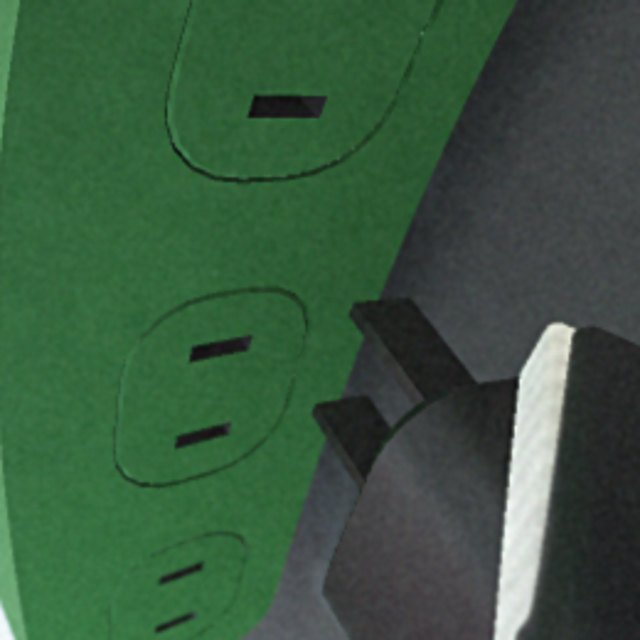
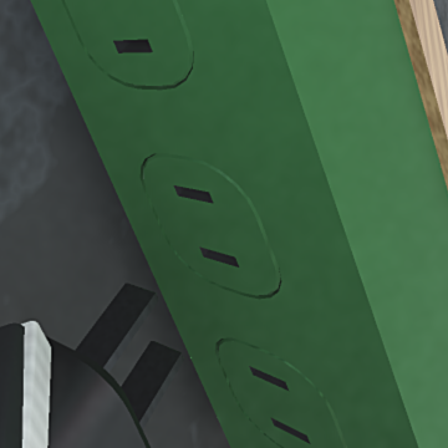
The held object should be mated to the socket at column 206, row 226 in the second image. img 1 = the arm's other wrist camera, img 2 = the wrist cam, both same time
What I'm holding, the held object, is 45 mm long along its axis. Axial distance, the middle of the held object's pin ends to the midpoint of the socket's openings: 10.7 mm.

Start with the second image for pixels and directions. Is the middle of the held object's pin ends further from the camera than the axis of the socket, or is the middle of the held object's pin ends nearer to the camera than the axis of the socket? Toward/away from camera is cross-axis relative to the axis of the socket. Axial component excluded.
further
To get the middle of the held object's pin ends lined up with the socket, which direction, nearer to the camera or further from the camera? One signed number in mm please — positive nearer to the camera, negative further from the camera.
15
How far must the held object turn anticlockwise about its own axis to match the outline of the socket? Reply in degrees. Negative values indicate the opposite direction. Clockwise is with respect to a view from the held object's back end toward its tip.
0.6
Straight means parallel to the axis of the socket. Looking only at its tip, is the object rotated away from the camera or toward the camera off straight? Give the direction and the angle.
Away from the camera, 2.0°
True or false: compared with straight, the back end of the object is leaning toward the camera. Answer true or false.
true
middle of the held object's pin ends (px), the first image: (356, 354)
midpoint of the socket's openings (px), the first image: (211, 393)
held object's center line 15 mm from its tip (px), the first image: (436, 467)
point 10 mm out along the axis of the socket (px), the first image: (250, 458)
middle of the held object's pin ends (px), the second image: (155, 319)
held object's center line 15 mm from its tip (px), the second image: (102, 399)
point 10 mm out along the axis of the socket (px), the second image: (173, 271)
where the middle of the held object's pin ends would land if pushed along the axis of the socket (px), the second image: (189, 272)
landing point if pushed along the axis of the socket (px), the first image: (306, 289)
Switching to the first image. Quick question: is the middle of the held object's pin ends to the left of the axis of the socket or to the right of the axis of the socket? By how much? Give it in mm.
14 mm right
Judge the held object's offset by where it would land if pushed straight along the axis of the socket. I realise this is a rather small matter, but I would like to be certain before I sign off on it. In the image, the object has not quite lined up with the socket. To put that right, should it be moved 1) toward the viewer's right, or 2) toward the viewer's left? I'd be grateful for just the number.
2
